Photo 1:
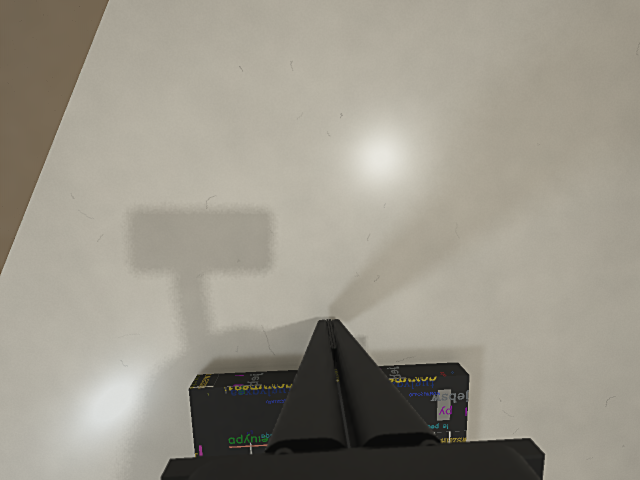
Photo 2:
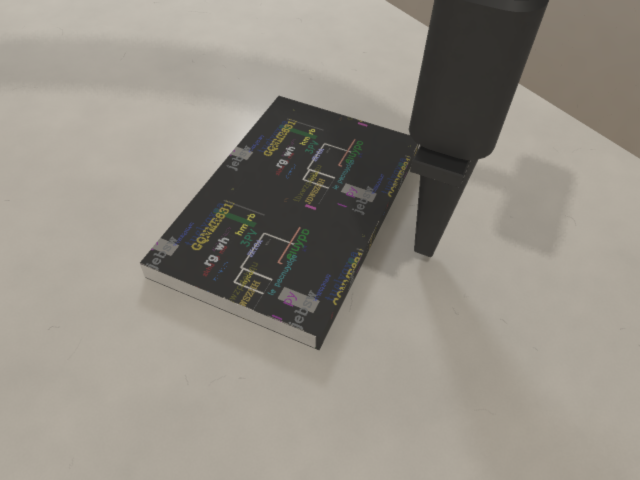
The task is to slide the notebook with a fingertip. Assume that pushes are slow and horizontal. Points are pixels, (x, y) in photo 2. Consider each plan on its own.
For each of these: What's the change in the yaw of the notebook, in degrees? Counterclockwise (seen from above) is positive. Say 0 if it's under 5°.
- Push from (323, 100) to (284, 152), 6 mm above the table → 9
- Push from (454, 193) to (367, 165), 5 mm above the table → 13
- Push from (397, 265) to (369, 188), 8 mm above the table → 14
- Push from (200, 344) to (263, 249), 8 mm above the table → 0
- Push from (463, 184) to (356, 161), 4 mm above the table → 17
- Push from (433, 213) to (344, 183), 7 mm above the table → 12
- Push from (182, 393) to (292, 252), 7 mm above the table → 6
